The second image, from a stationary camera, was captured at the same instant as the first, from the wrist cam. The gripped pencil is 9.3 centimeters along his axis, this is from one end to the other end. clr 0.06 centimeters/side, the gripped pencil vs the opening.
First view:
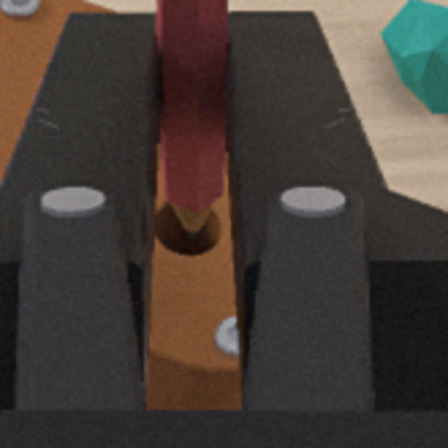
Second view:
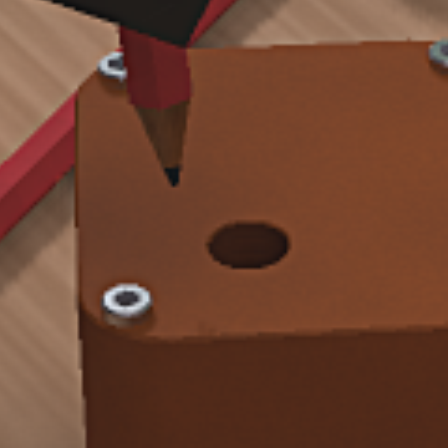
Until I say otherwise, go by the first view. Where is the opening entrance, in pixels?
(188,225)
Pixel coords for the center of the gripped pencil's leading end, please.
(192,235)
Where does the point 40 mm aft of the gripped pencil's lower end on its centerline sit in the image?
(191,37)
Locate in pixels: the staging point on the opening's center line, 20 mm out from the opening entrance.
(206,133)
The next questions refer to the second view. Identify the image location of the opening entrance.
(248,244)
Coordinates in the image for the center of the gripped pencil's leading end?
(174,185)
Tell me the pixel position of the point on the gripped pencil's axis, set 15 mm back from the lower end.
(156,65)
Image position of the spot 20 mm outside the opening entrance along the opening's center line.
(243,95)
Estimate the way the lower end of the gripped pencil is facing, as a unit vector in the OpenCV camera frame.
[0.06, 0.86, 0.51]
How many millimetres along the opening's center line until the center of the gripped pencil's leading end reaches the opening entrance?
10.1 mm
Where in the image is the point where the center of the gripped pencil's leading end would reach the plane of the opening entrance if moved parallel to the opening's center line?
(178,259)
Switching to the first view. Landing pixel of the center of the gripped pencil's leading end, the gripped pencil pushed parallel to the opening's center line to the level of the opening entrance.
(184,279)
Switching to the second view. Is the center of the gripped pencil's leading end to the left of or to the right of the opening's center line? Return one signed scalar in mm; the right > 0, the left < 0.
-7.9
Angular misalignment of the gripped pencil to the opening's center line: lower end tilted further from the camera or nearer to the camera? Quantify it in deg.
Nearer, 5 degrees
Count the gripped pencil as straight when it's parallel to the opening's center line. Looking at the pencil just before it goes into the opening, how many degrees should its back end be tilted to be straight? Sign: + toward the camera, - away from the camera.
+5°
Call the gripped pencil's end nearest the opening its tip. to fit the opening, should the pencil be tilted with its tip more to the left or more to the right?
left
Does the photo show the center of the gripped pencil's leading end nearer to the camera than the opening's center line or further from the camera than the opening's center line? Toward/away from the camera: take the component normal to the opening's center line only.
Nearer
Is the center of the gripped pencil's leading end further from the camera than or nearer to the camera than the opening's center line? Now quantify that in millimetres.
Nearer, 2.3 mm
